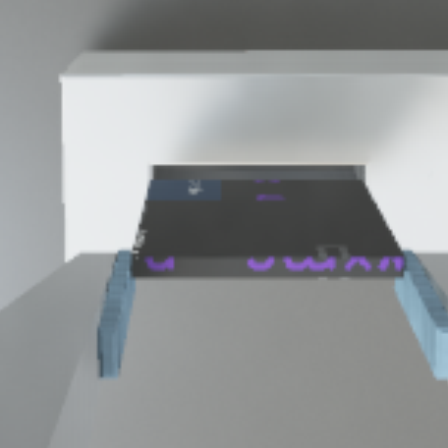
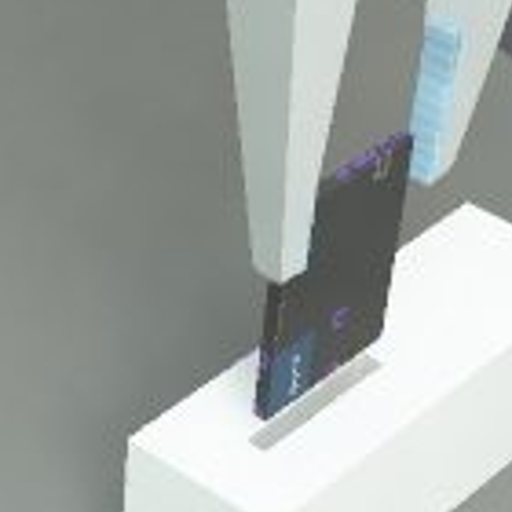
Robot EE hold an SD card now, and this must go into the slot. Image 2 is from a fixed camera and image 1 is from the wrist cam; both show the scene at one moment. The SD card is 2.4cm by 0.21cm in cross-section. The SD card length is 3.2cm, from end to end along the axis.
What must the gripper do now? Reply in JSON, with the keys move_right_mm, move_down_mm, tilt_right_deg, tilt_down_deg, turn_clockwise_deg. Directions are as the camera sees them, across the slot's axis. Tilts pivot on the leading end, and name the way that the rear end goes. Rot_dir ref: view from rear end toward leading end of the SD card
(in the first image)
{"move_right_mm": 0.4, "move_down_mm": -0.1, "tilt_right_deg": 0, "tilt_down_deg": 0, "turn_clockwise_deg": 0}
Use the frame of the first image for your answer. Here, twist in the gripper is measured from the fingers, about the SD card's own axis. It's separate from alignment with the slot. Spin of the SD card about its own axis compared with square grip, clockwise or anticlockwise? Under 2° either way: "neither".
neither
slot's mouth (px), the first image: (258, 178)
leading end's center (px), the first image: (256, 188)
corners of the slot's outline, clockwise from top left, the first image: (151, 166), (366, 165), (365, 191), (151, 192)
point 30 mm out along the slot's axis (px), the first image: (270, 245)
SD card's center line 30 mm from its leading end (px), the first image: (266, 261)
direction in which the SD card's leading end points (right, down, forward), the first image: [0.01, -0.18, 0.98]
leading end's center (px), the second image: (318, 375)
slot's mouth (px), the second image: (316, 399)
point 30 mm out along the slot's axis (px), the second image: (342, 211)
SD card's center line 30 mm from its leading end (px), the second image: (345, 185)
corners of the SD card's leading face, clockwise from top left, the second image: (252, 415), (369, 330), (382, 338), (265, 423)
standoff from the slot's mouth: 4.3 mm
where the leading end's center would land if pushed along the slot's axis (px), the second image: (315, 401)
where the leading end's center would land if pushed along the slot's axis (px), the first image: (255, 180)
